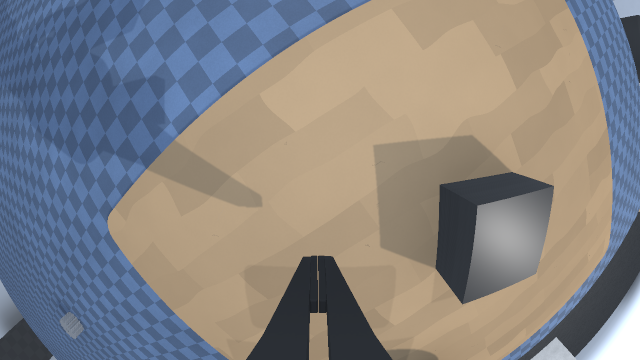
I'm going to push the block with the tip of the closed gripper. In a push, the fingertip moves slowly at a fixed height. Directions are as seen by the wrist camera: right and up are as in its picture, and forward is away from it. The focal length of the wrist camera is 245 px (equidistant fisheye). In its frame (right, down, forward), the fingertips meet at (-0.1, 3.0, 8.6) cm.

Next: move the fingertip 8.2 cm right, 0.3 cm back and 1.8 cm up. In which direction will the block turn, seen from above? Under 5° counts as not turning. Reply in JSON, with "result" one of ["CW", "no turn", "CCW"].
{"result": "CW"}

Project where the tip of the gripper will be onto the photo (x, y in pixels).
(509, 207)

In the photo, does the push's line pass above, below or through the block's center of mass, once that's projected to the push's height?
Above it
